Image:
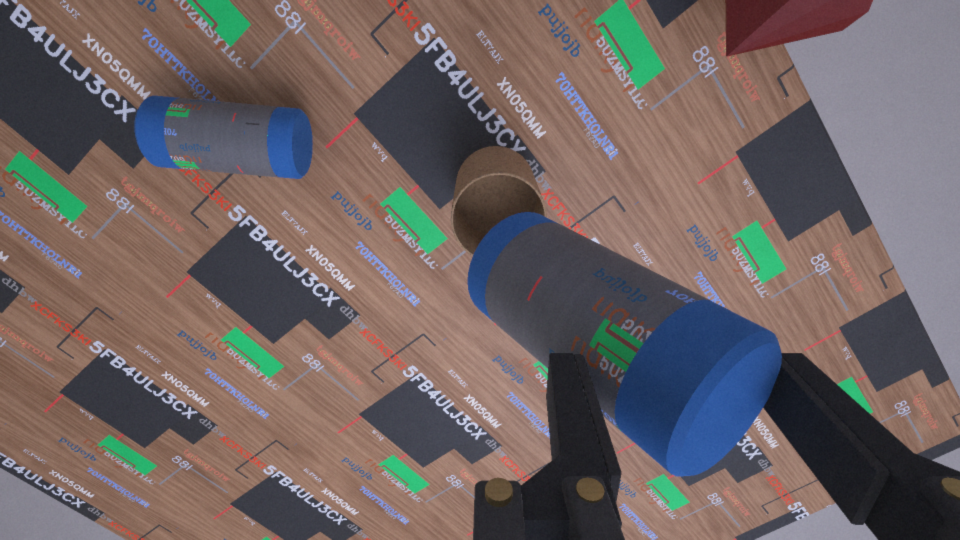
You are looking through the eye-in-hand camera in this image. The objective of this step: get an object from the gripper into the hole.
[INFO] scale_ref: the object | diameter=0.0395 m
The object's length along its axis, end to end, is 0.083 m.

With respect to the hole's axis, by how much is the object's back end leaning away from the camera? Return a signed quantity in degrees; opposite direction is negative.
8.2
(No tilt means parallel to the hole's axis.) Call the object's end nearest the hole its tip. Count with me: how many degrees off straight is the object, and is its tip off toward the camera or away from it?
8.2 degrees, toward the camera.
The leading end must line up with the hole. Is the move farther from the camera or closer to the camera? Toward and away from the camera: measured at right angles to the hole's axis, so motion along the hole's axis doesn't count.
Farther
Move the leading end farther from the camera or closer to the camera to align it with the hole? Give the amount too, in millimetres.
14.2 mm farther
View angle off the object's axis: 45.7°
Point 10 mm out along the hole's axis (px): (499, 226)
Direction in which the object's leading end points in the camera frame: [-0.55, -0.41, 0.73]
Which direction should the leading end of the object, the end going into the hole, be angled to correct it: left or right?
right
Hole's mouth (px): (498, 220)
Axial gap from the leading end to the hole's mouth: 84.8 mm
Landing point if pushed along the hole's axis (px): (502, 193)
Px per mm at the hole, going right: 1.9
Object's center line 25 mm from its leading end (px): (559, 295)
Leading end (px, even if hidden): (512, 263)
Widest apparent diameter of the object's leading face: 101 px
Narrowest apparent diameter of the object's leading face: 71 px
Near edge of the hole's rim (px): (493, 175)
